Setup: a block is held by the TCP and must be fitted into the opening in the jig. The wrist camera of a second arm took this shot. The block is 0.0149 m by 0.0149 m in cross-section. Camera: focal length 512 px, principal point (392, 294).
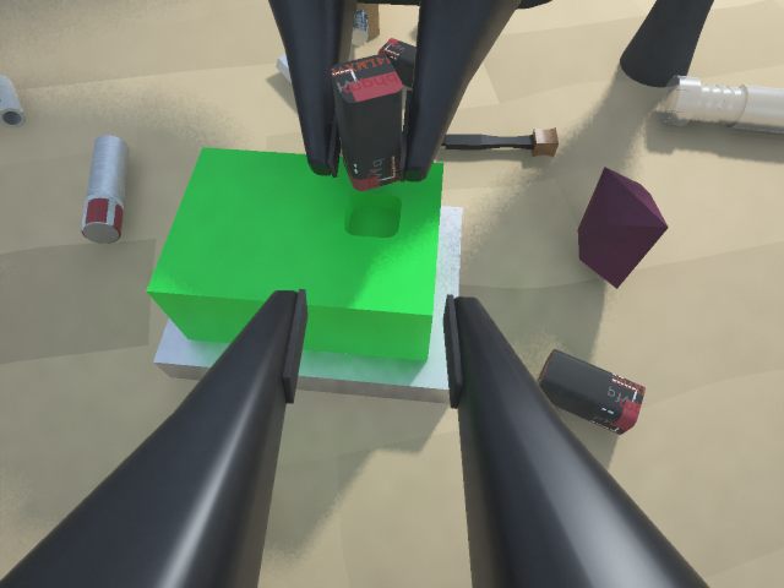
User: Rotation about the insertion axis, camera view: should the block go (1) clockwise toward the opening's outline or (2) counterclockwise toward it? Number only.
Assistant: 1

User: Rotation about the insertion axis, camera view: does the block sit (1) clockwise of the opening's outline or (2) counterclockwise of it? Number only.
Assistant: 2

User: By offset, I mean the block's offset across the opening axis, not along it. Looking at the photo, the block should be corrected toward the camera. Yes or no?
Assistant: Yes

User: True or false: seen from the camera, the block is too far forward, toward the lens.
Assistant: False

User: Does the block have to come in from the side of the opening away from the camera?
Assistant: Yes

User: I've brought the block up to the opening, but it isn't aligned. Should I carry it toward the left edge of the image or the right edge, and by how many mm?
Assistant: The left edge, 1 mm

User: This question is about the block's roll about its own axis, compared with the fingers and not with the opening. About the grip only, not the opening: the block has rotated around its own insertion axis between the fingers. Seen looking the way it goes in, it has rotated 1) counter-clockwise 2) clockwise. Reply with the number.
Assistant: 1

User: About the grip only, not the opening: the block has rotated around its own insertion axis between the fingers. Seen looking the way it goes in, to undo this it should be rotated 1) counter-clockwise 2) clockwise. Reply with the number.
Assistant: 2
